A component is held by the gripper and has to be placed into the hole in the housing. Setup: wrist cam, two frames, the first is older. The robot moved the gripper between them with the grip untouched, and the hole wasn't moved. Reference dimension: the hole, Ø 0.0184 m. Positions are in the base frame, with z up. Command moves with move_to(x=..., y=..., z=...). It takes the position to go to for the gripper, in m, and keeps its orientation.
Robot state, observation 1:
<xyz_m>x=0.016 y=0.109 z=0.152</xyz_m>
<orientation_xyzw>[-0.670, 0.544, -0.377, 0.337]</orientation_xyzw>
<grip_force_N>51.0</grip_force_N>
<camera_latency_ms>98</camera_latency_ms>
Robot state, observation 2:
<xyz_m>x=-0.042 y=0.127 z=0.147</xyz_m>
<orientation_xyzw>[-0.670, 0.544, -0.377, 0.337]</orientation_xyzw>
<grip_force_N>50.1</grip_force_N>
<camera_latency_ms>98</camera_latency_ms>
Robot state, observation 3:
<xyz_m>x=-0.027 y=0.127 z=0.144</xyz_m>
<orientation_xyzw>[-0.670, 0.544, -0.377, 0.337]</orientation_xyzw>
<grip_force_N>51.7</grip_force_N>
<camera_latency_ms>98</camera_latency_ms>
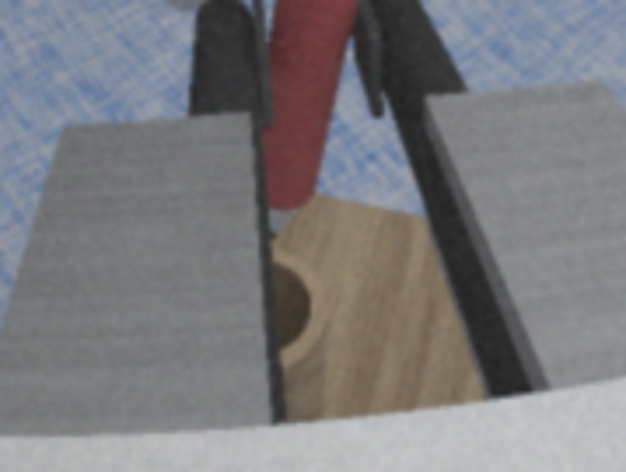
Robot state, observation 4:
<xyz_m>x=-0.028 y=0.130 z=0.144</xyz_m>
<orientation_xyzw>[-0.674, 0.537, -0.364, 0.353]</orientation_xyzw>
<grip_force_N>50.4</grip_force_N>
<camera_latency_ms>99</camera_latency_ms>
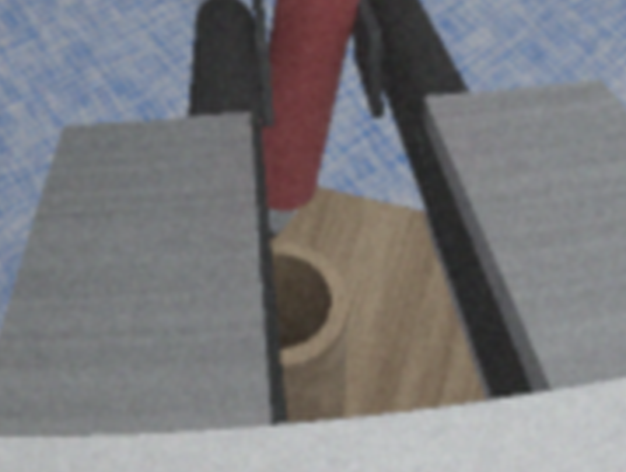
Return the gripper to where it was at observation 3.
move_to(x=-0.027, y=0.127, z=0.144)
